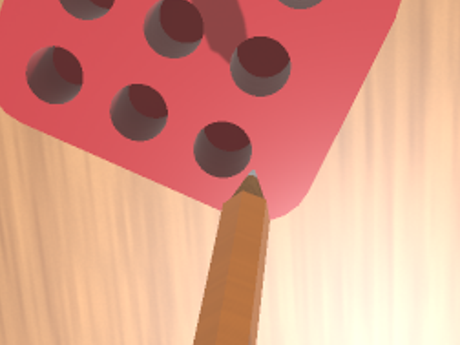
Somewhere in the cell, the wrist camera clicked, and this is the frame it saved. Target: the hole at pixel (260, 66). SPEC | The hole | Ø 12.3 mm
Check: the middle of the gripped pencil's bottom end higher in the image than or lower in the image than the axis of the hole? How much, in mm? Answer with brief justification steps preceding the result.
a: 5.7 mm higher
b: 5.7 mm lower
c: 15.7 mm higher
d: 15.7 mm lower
Leading end at (253, 171), hole at (260, 66)
Gap along the axis ≈ 21.4 mm
Pushed straight in, it lands at (258, 142)
Its miss has a component of 75.2 px toward the bottom of the picture
Scale that way ≈ 4.8 px/mm
Offset = 75.2 / 4.8 = 15.7 mm
Answer: d

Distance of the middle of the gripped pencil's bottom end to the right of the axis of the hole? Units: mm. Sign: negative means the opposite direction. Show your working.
Leading end at (253, 171), hole at (260, 66)
Gap along the axis ≈ 21.4 mm
Pushed straight in, it lands at (258, 142)
Its miss has a component of 0.3 px to the left
Scale that way ≈ 4.9 px/mm
Offset = 0.3 / 4.9 = 0.1 mm
Answer: -0.1

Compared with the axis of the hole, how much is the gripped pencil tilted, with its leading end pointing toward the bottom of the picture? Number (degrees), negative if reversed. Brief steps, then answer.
Leading end at (253, 171)
30 mm back along its center line: (238, 260)
If it were straight, that would be at (243, 229)
The difference has a component of 32.7 px toward the bottom of the picture
At about 6.11 px/mm, that's 32.7 / 6.11 = 5.4 mm
Its rear end leans asin(5.4 / 30) = 10° that way, so its leading end points toward the top of the picture
Answer: -10

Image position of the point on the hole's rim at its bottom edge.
(259, 96)

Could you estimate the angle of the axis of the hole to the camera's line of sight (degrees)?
10°

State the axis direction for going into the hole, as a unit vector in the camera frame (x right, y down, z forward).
[0.12, -0.31, 0.94]

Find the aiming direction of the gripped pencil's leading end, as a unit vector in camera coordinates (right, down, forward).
[0.14, -0.47, 0.87]

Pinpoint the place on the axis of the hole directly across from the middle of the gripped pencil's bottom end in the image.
(255, 87)
